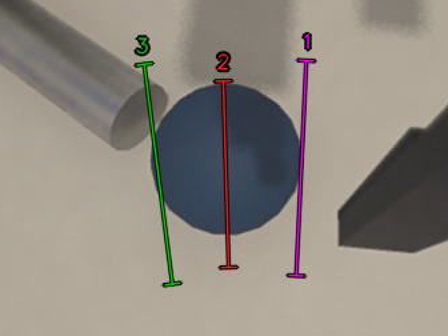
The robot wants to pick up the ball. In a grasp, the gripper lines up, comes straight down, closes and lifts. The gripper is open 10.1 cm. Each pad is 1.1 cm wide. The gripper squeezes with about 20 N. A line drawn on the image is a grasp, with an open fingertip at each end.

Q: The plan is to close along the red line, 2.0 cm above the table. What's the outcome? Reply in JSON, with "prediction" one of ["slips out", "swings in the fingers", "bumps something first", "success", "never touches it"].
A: {"prediction": "success"}
